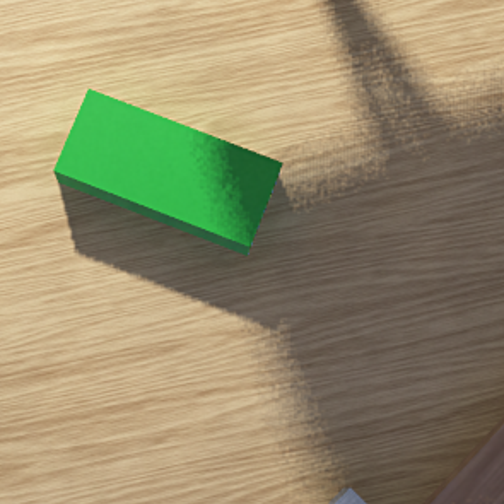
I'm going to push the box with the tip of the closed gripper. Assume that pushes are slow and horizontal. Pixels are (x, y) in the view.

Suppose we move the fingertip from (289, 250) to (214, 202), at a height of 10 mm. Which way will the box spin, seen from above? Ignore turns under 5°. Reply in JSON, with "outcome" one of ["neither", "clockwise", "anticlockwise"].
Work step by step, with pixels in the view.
In the view, it goes mostly left.
The center of mass is at (168, 172).
The push's line passes through the center of mass.
Pushing left, through the center of mass, slides it with almost no turn.
Answer: {"outcome": "neither"}
